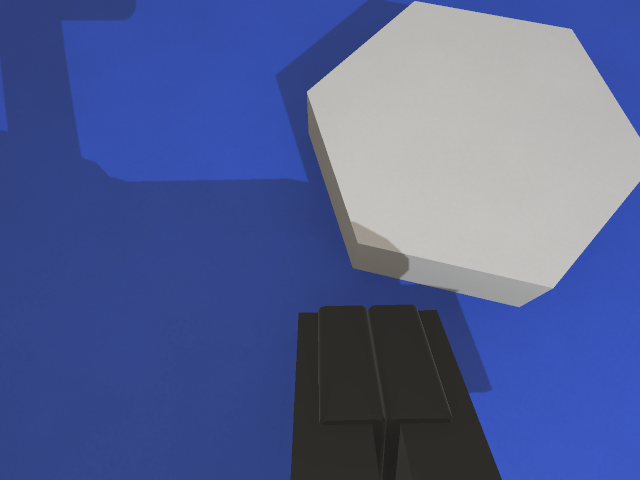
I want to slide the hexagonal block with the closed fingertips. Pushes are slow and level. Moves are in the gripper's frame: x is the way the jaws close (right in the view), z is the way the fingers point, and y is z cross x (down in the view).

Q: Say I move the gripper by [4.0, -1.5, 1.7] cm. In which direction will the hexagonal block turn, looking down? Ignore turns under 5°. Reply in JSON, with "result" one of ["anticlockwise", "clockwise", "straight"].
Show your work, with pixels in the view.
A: The push goes from [366, 340] to [530, 241].
In the view, it goes mostly right.
The center of mass is at [464, 146].
The push's line passes below the center of mass.
Pushing right, below the center of mass, turns it counterclockwise.
Answer: {"result": "anticlockwise"}
